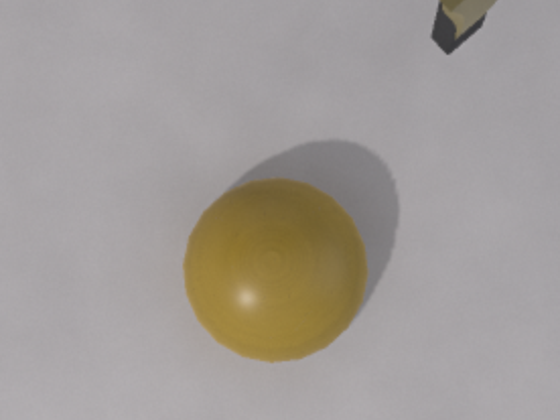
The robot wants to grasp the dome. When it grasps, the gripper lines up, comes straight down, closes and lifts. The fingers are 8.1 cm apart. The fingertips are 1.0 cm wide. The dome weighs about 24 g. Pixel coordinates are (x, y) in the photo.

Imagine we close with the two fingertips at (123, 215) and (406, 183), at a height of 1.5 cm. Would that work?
No
